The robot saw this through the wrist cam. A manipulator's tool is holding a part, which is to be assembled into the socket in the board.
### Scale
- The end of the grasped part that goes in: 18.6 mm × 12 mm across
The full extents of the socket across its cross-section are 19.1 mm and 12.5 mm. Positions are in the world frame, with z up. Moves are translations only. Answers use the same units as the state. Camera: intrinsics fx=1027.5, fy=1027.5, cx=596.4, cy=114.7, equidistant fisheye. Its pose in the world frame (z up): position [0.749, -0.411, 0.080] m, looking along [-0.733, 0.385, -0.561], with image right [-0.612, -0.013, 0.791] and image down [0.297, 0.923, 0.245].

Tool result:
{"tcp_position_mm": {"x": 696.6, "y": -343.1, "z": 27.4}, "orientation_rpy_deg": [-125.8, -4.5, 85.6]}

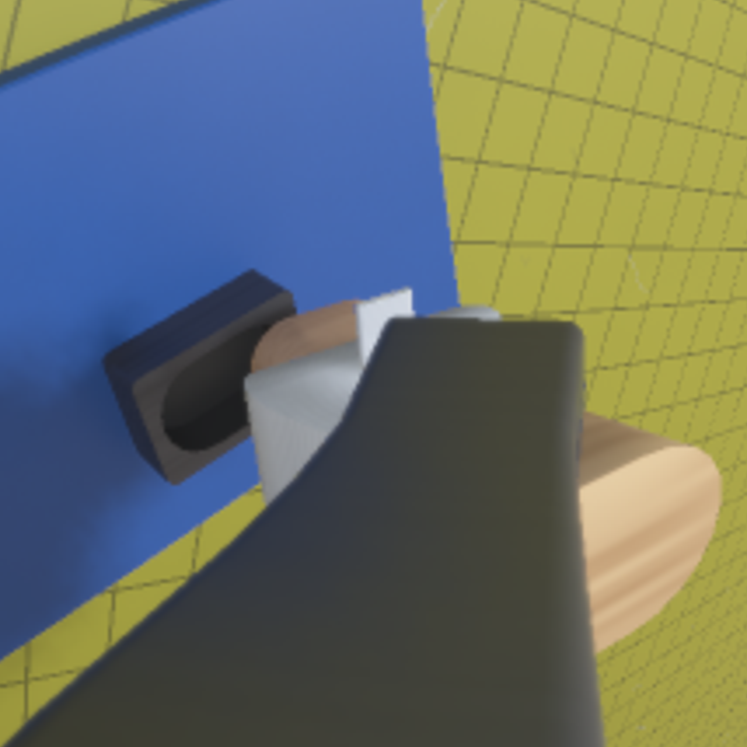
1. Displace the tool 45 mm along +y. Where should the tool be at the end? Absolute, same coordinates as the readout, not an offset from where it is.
{"x": 696.6, "y": -298.1, "z": 27.4}
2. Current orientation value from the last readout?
[-125.8, -4.5, 85.6]
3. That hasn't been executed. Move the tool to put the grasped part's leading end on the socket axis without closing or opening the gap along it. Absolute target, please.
{"x": 706.5, "y": -340.4, "z": 27.4}
